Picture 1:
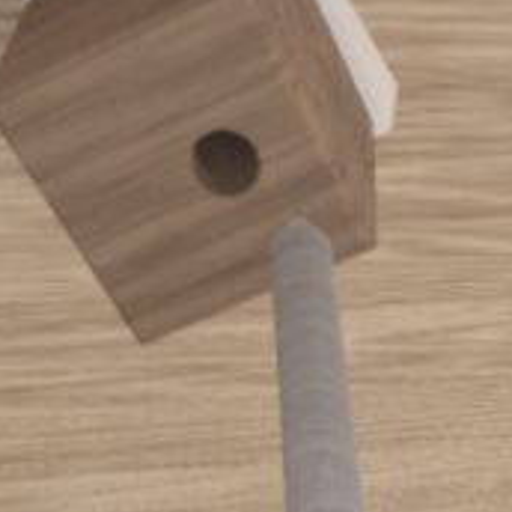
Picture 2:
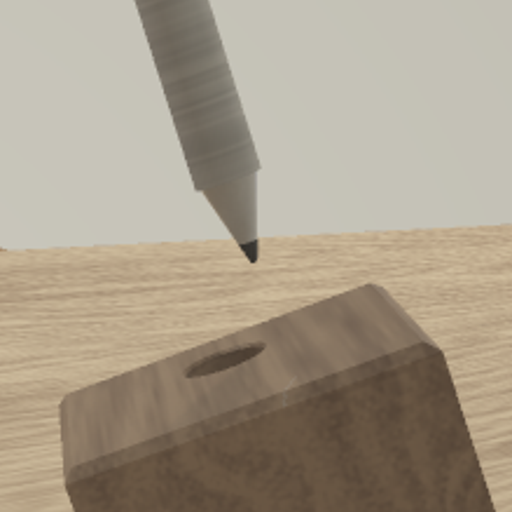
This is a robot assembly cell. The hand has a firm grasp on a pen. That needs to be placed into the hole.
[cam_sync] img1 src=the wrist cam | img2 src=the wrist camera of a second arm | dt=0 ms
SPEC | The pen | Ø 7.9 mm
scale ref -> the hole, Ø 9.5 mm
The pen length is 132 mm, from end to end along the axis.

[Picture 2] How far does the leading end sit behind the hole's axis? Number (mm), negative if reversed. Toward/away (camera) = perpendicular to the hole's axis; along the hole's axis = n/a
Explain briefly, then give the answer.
Picture 2: leading end at [254, 262], hole at [223, 359]
Picture 1: leading end at [297, 215], hole at [224, 164]
Let g be the gap along the axis, d the offset away from picture 2's camera, and s the offset to the right in picture 2
s ≈ 6.9 mm
In picture 2 it looks 9.7 mm out along the axis: 0.98 g + 0.22 d = 9.7
In picture 1 it looks 10.5 mm across the axis (right is positive): 0.82 d + 0.58 s = 10.5
Solving: g = 8.1 mm, d = 7.9 mm
So: 7.9

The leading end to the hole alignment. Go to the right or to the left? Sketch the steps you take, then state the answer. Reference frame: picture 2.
Leading end at [254, 262], hole at [223, 359]
Gap along the axis ≈ 8.2 mm
Pushed straight in, it lands at [276, 325]
Its miss has a component of 61.0 px to the right
Scale that way ≈ 8.83 px/mm
Offset = 61.0 / 8.83 = 6.9 mm
So: left

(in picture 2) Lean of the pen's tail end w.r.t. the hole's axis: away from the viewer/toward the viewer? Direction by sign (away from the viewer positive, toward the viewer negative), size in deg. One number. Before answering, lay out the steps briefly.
If it were straight, the pen would be seen about 79° from end-on
It's seen about 83° from end-on
Its tail end leans 83 - 79 = 4° away from the viewer, so its leading end points toward the viewer
So: 4

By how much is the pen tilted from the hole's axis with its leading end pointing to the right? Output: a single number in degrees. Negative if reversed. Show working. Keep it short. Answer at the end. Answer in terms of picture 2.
Leading end at [254, 262]
20 mm back along its center line: [203, 100]
If it were straight, that would be at [199, 102]
The difference has a component of 4.9 px to the right
At about 8.98 px/mm, that's 4.9 / 8.98 = 0.5 mm
Its tail end leans asin(0.5 / 20) = 1° that way, so its leading end points to the left
So: -1
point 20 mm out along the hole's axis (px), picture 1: [213, 234]
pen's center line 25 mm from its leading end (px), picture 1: [306, 311]
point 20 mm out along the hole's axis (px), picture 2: [167, 199]
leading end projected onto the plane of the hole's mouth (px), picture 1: [298, 188]

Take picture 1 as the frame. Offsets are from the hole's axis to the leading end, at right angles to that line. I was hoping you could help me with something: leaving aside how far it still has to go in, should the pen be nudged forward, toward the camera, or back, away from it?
forward

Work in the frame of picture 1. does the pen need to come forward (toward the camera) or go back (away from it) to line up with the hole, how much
forward, 1.7 mm

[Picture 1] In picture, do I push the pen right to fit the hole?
No
